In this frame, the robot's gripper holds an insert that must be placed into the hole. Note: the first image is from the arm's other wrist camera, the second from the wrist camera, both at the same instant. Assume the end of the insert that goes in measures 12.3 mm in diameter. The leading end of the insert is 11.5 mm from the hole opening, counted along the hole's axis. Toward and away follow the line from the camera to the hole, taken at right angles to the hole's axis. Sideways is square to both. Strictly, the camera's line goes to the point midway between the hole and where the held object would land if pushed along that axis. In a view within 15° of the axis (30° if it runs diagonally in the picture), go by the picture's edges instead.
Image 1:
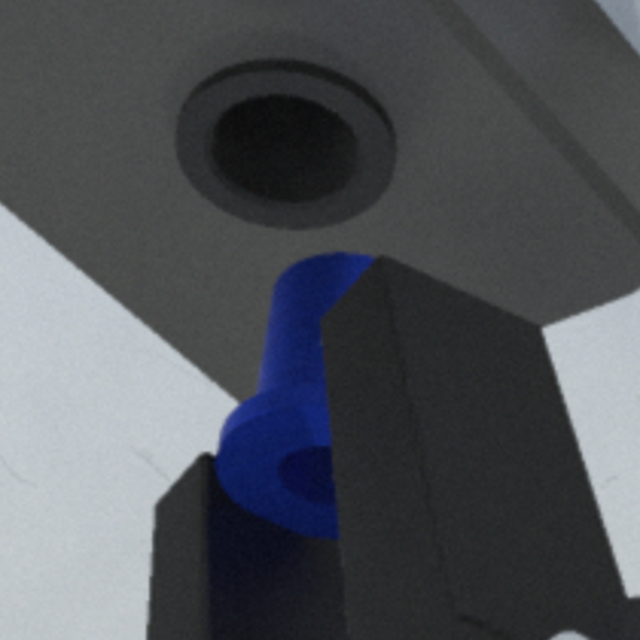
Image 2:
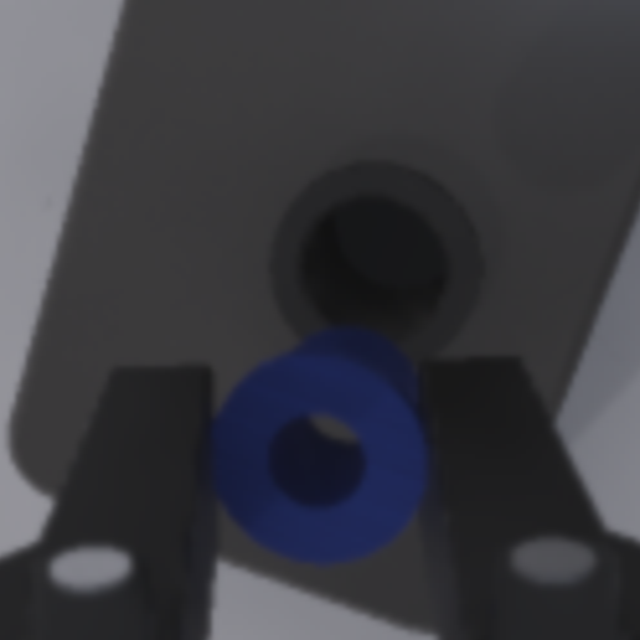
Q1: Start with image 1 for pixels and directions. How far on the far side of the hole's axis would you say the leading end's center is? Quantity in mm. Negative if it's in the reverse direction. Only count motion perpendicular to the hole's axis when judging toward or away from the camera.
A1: 4.3
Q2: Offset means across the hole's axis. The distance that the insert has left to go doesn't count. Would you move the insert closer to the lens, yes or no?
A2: Yes
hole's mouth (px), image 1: (284, 154)
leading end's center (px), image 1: (348, 304)
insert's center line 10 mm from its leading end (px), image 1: (336, 404)
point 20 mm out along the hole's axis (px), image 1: (252, 340)
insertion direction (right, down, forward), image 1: [0.14, -0.68, 0.72]
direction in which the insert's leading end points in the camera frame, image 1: [0.14, -0.68, 0.72]
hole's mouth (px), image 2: (373, 271)
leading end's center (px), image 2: (348, 398)
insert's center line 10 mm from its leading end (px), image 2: (329, 435)
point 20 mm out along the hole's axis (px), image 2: (338, 330)
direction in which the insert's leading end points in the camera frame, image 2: [0.21, -0.32, 0.92]
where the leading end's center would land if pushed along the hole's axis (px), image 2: (367, 360)
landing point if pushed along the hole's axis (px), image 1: (360, 201)
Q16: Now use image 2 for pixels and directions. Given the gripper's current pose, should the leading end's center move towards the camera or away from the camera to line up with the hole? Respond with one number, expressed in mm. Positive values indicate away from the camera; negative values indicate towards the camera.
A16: -7.5
